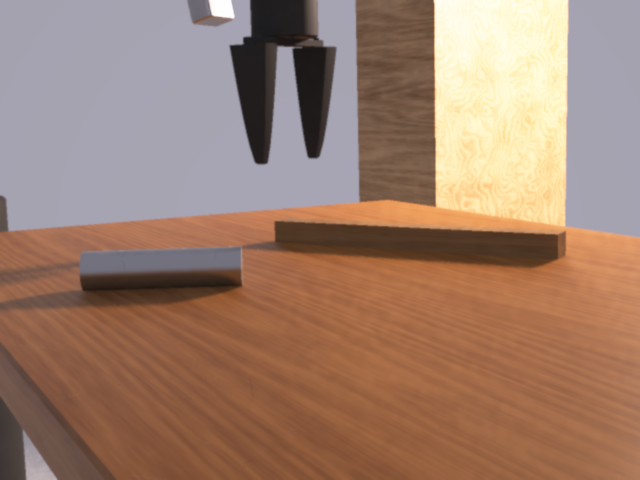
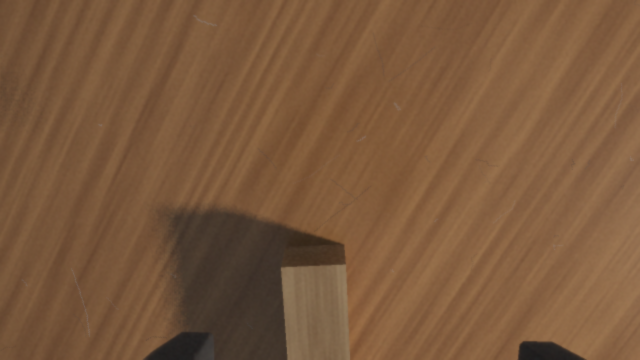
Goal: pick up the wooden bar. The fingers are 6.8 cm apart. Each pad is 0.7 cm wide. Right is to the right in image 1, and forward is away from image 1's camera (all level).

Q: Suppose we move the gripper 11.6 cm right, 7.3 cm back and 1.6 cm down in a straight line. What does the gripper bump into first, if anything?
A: Nothing
